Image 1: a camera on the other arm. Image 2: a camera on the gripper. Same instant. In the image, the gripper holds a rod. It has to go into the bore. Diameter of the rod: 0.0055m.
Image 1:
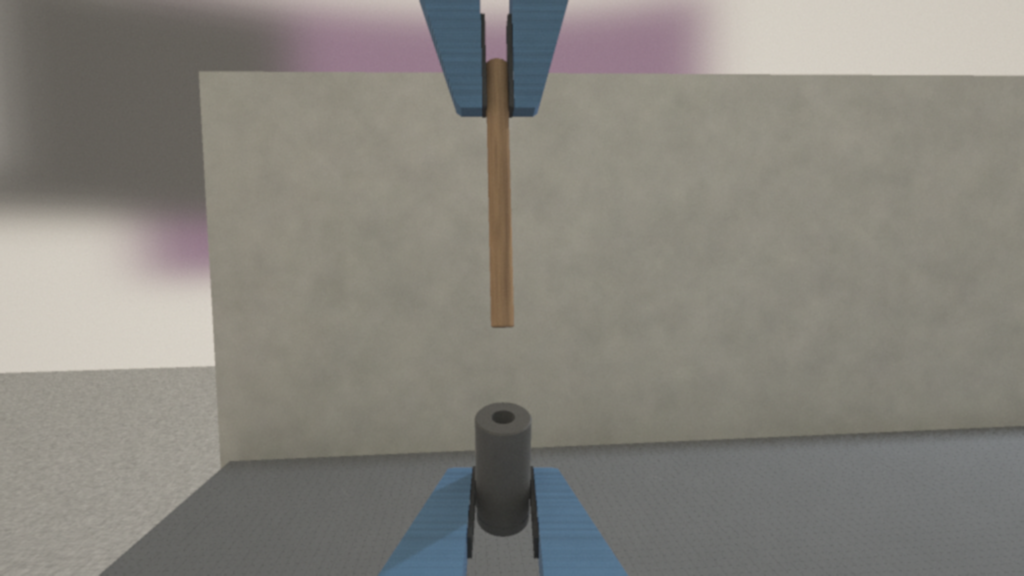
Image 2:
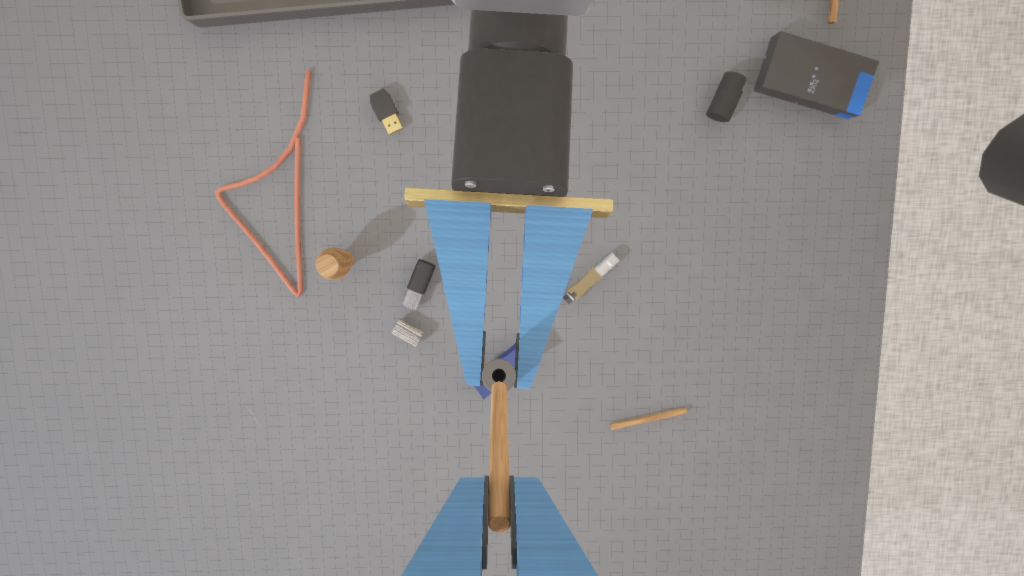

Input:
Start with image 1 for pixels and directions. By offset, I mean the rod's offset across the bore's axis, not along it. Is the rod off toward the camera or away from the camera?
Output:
away from the camera
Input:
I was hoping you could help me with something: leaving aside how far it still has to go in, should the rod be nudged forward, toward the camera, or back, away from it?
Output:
forward
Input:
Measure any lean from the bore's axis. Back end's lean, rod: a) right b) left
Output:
b
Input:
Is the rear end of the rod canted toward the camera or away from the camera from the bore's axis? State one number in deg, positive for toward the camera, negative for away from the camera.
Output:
-27
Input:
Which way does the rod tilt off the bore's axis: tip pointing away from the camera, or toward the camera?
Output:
toward
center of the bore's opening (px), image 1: [503, 417]
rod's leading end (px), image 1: [502, 327]
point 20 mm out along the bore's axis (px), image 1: [503, 342]
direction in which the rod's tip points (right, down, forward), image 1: [0.02, 0.99, -0.12]
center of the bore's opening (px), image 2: [499, 375]
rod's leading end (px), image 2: [499, 388]
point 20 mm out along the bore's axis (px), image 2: [499, 376]
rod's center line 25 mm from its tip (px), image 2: [499, 427]
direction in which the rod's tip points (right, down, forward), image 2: [-0.01, -0.32, 0.95]
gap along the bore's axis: 22 mm
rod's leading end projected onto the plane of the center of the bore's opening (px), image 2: [499, 385]
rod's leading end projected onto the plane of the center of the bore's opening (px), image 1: [502, 407]
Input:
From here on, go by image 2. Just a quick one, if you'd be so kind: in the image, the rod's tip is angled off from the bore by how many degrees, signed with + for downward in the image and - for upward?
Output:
-27°
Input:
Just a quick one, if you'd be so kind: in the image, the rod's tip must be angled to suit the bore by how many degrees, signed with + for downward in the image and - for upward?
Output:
+27°
